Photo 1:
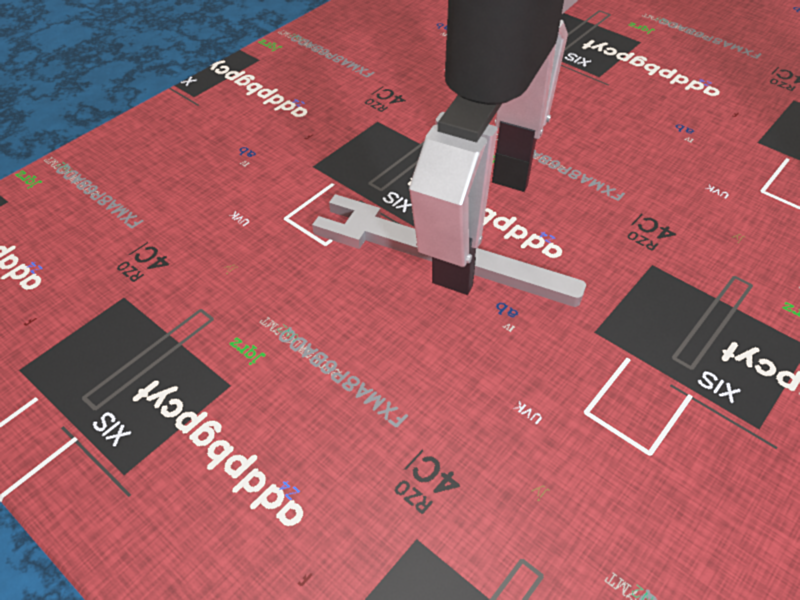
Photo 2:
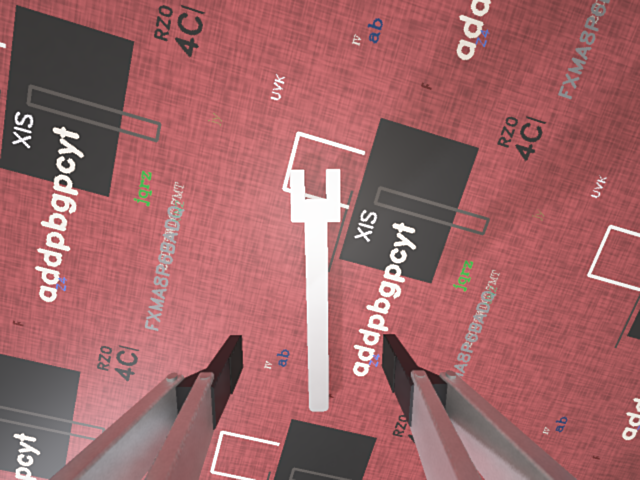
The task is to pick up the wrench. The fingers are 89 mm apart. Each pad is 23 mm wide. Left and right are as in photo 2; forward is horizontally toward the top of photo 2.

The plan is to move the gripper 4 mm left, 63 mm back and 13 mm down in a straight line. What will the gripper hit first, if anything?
Nothing
